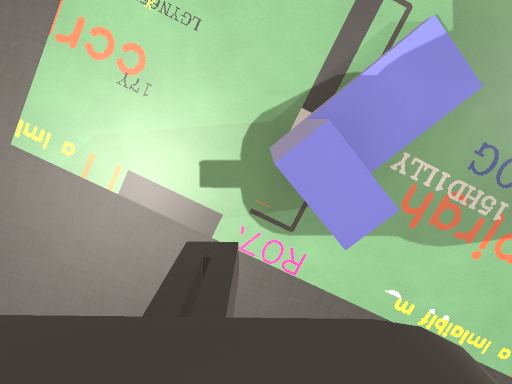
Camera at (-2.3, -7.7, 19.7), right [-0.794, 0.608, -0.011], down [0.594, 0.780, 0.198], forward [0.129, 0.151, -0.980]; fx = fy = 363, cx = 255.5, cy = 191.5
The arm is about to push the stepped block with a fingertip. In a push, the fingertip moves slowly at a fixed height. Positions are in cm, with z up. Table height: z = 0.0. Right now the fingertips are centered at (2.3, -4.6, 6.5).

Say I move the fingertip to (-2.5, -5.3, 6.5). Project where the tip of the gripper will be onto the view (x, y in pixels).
(304, 167)

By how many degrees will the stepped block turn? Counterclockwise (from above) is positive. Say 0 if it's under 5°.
-12
